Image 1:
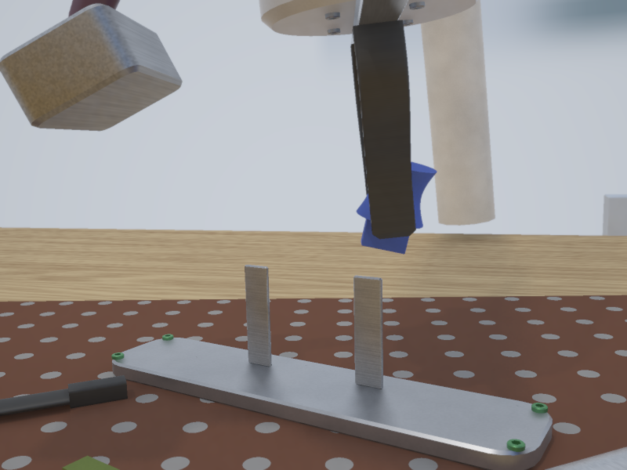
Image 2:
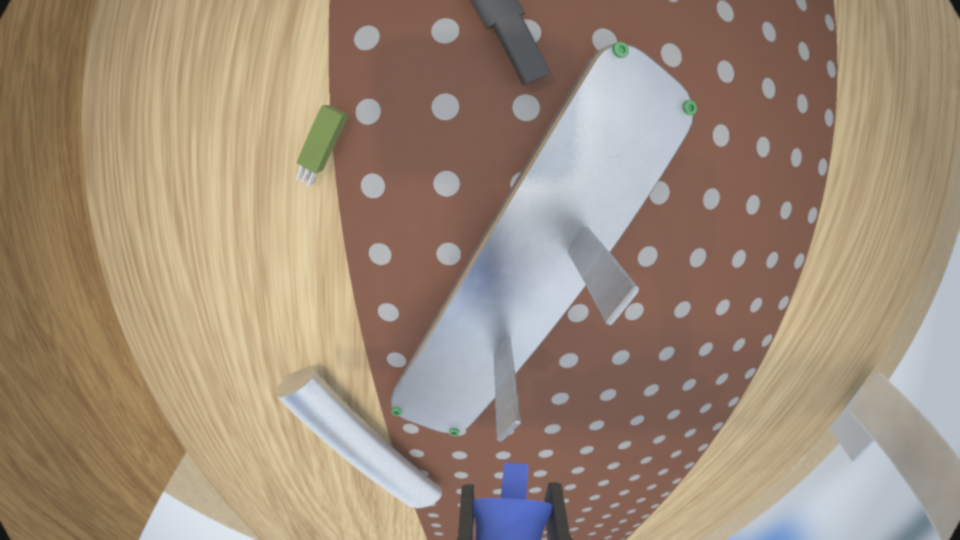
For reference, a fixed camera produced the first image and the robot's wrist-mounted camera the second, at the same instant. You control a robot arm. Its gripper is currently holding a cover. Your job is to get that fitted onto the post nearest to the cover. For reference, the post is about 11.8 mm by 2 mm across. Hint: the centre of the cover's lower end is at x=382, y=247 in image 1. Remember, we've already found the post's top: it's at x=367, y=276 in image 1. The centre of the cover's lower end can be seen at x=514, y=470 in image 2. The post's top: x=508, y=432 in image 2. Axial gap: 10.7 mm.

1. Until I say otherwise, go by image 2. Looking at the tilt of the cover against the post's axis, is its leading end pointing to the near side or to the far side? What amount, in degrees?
Near side, 12°

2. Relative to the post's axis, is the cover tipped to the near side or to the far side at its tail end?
Far side

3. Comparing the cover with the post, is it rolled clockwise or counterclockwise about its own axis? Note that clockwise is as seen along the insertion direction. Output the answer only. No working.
Counterclockwise

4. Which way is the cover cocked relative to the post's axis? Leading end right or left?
Right

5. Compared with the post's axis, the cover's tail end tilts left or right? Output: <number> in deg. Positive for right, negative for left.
-8

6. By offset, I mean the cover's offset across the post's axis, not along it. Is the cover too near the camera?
No

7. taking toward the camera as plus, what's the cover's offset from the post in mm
-6 mm

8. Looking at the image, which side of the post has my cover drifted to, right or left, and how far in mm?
Right, 1 mm

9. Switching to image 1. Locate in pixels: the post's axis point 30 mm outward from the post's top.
x=366, y=196

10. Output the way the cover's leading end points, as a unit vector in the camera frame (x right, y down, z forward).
[-0.19, 0.94, 0.26]

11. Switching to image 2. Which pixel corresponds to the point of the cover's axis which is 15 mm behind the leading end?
x=510, y=518

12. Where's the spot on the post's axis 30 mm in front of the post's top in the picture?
x=514, y=522

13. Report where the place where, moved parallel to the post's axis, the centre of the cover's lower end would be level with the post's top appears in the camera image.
x=512, y=442

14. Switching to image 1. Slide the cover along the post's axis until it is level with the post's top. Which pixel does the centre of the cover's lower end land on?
x=382, y=275
